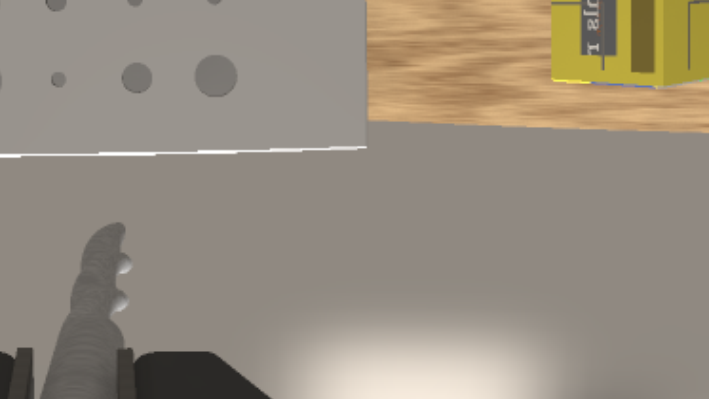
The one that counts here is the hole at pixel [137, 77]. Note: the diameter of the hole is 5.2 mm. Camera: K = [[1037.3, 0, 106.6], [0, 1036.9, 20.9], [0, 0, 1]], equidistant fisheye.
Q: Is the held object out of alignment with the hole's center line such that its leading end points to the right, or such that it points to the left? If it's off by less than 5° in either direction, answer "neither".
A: neither
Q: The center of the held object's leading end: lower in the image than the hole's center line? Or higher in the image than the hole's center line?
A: Lower
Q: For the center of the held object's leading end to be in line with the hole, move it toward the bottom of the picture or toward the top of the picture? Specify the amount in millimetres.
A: Up, 9.7 mm
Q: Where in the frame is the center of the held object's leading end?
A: (110, 243)
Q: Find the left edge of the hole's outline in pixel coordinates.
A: (121, 77)
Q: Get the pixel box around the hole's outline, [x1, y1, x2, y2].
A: [121, 62, 152, 92]
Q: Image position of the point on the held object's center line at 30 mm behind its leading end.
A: (91, 340)
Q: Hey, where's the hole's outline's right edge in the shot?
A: (152, 77)
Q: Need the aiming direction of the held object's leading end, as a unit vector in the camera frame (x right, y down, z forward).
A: [0.05, -0.02, 1.00]
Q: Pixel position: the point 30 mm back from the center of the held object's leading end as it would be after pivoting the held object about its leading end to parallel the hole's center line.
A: (86, 345)
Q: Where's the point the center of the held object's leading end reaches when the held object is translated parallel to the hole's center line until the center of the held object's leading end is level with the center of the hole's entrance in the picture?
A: (135, 134)
